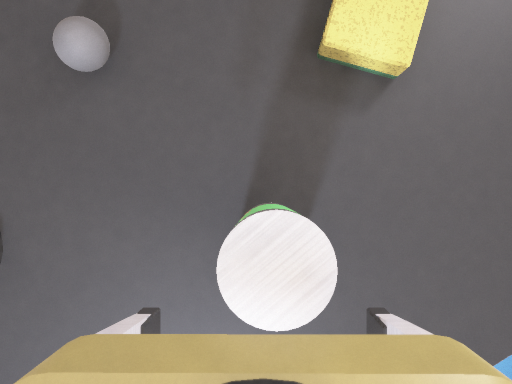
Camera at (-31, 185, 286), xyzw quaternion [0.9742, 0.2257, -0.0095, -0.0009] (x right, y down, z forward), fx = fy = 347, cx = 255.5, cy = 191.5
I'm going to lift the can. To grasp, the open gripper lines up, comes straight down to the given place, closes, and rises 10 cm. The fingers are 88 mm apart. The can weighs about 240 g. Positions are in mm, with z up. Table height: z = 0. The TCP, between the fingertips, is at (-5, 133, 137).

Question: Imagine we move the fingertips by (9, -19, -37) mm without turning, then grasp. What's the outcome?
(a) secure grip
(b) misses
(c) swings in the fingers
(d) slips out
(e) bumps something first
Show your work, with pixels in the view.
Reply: Open fingertips: (180, 340) and (345, 340)
Their height above the table: 100 mm
Way in: clear.
Between the pads: nothing. They close 11 mm to the side of it.
Answer: b

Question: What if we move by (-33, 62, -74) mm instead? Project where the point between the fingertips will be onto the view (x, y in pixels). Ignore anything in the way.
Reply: (259, 174)

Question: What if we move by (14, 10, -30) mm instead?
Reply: (296, 299)
